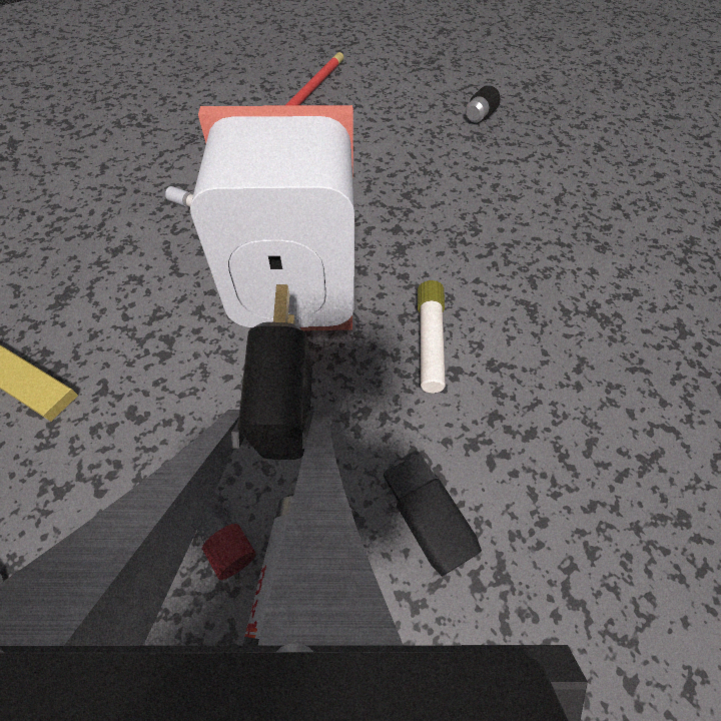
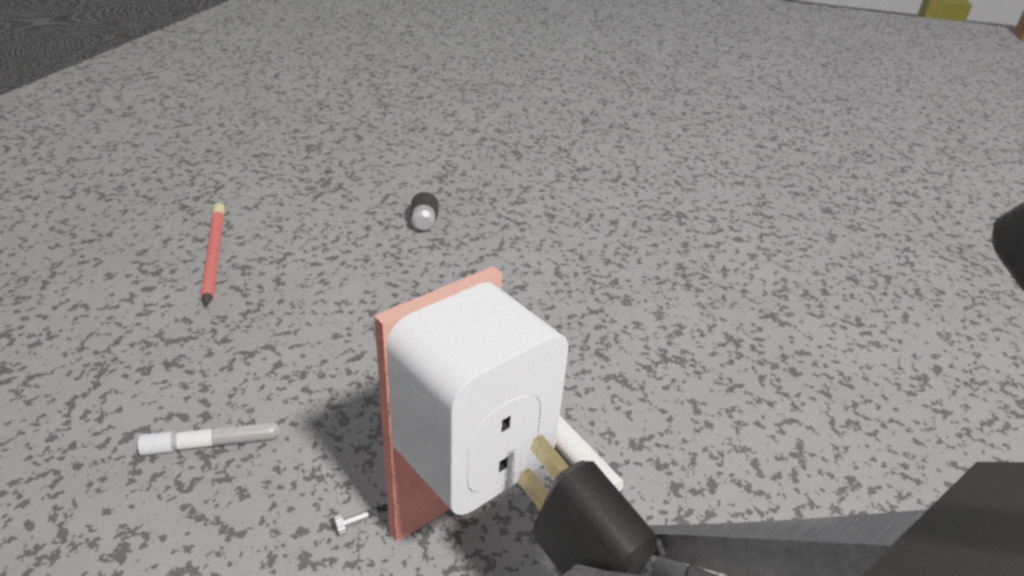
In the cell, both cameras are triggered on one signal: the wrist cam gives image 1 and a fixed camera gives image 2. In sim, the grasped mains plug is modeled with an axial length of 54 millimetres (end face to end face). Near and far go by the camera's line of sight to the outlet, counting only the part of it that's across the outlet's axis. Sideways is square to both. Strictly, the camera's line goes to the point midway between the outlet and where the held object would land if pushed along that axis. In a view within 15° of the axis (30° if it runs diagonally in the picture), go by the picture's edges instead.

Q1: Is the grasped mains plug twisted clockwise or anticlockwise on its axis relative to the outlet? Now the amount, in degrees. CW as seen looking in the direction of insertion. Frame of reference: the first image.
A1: Clockwise, 1 degree
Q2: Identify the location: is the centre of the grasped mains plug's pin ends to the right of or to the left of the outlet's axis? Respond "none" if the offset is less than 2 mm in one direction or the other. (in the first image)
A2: Right
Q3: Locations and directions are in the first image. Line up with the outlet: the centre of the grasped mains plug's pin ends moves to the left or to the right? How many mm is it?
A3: Left, 3 mm
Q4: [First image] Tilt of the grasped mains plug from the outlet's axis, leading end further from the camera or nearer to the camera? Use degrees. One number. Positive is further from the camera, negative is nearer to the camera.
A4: -12
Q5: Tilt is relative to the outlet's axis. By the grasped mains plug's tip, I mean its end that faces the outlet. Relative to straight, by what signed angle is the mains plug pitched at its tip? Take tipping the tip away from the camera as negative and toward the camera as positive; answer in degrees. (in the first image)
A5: +12°
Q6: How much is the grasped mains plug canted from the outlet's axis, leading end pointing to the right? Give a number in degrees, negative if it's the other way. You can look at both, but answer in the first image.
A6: 0
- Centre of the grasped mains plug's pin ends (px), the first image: (286, 303)
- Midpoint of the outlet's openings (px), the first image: (279, 283)
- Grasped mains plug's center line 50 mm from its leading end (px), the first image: (276, 436)
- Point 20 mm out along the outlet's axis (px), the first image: (276, 324)
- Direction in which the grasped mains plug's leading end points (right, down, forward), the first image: [0.01, -0.93, 0.38]
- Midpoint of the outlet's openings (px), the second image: (504, 444)
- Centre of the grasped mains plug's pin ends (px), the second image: (528, 457)
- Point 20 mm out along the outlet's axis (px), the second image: (540, 478)
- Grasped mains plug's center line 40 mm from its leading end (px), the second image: (599, 546)
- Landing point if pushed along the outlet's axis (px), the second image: (511, 441)
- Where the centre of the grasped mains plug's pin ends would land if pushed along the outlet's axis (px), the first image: (287, 283)
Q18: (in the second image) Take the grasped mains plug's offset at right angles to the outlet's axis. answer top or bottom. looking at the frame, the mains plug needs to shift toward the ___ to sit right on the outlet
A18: bottom
